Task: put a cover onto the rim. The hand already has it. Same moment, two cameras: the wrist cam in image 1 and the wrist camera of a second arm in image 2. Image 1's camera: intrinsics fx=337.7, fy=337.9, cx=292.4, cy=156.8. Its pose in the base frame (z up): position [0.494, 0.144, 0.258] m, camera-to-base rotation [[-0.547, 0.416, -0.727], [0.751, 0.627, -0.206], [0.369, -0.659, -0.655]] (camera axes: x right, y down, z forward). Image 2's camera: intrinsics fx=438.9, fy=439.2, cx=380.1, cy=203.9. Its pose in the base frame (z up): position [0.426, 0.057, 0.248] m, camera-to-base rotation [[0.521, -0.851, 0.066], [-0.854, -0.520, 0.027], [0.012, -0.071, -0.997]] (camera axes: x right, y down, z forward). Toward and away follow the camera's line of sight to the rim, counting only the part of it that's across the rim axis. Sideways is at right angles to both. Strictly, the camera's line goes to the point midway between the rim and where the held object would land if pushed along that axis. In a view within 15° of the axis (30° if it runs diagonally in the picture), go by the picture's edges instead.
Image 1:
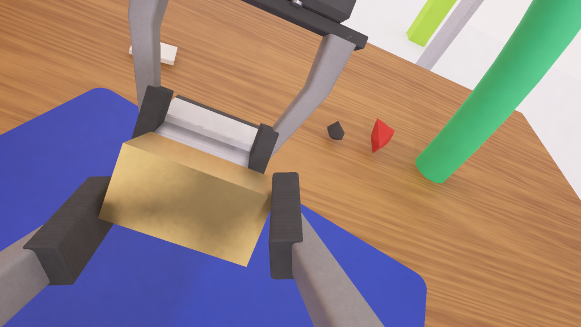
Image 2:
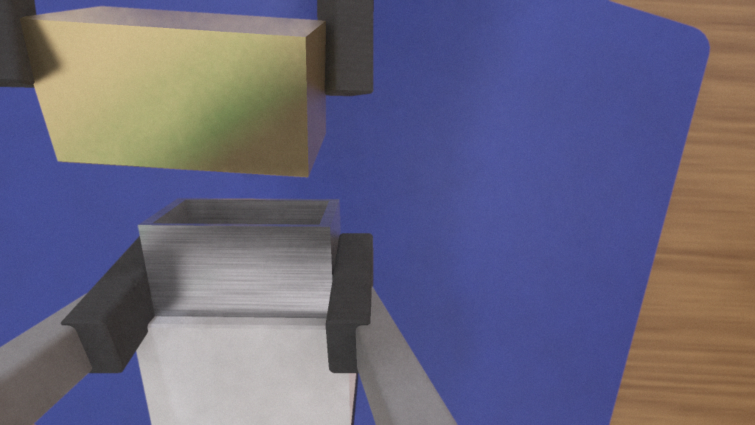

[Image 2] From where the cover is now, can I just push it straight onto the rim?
Not yet. Swing the cover's rear end 10.3 degrees further from the camera, pivoting on its leading end. Move the cover 7.0 mm to the right and 3.2 mm further from the camera. Then push it straight on.
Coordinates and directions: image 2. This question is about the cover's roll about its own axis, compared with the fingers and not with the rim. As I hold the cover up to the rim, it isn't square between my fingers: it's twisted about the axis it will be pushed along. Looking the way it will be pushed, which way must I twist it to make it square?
Counterclockwise
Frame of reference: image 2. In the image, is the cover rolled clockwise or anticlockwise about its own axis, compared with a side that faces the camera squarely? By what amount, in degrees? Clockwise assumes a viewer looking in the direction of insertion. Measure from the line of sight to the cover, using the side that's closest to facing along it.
clockwise, 22.9 degrees
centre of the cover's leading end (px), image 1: (202, 184)
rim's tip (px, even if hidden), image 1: (193, 173)
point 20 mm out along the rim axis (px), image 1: (182, 196)
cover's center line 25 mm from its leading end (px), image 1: (188, 207)
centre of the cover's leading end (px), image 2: (207, 146)
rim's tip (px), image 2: (247, 211)
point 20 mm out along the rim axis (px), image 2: (238, 128)
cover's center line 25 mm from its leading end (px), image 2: (190, 23)
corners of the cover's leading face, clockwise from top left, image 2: (58, 162), (127, 122), (325, 134), (308, 178)
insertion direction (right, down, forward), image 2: [0.00, 0.95, 0.32]
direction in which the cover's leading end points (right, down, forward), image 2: [-0.06, 0.88, 0.48]
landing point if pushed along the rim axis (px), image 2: (216, 218)
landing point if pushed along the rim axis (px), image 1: (209, 167)
